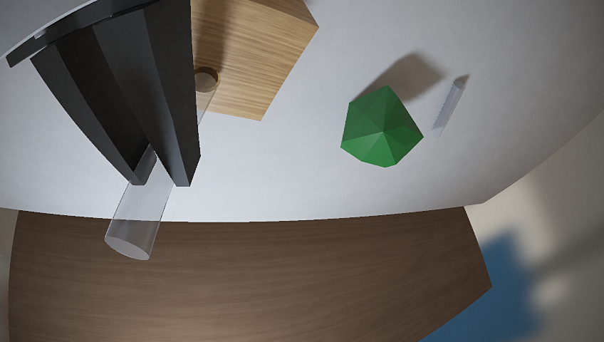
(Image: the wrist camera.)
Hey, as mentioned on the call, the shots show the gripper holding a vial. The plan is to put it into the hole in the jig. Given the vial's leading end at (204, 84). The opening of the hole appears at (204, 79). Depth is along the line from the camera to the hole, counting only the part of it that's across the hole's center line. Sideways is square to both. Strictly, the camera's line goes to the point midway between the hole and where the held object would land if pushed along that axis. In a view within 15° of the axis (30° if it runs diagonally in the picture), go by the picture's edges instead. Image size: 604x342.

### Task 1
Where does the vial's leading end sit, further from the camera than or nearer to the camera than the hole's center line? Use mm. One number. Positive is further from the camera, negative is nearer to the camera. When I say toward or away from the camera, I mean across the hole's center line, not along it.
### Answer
-1
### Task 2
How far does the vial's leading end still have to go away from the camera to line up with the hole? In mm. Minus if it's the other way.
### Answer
1
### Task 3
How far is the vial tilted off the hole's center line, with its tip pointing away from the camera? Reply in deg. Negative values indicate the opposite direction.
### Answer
7
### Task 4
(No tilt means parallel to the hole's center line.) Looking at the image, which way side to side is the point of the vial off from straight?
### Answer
Right
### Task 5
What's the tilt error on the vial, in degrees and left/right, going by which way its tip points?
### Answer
15° right
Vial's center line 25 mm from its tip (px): (189, 107)
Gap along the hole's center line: 6 mm
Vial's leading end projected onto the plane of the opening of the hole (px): (204, 78)
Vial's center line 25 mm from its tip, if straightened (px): (201, 113)
